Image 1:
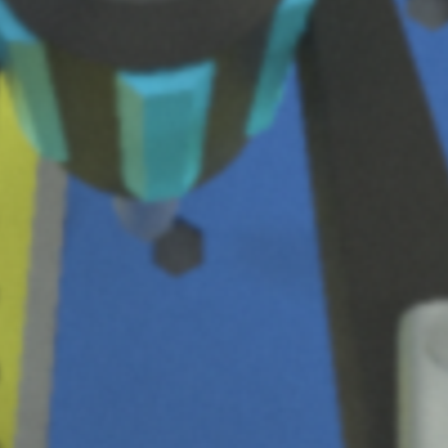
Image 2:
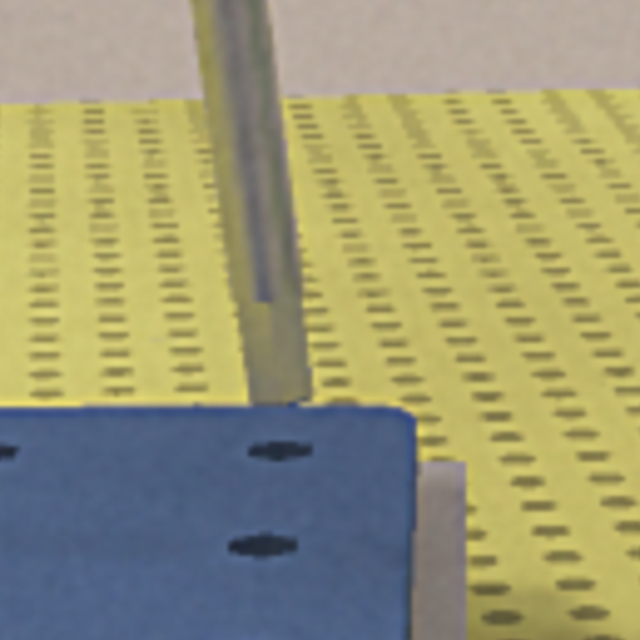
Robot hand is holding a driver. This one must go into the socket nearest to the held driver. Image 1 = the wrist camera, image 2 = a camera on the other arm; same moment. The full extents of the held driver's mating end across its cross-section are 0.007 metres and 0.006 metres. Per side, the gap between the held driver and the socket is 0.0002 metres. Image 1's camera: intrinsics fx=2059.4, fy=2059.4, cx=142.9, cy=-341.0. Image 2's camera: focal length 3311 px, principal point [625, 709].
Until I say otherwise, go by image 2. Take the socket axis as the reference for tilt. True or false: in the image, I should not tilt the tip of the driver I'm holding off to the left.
False
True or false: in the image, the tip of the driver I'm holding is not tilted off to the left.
True
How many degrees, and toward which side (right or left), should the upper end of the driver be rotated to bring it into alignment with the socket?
6° to the right
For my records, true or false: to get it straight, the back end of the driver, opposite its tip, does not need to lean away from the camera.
True
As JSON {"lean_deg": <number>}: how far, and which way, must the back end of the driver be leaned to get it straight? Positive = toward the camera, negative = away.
{"lean_deg": 3}
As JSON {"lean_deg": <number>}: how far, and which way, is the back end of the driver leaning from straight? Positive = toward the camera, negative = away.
{"lean_deg": -3}
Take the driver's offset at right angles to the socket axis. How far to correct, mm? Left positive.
2.2 mm
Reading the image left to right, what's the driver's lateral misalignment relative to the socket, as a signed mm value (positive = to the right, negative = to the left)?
+2.2 mm
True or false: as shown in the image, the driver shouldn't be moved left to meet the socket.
False
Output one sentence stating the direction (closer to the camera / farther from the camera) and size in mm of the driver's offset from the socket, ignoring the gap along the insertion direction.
The driver is 1.5 mm closer to the camera.
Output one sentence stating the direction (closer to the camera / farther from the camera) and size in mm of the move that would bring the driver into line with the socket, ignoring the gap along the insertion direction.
Move it 1.5 mm farther from the camera.
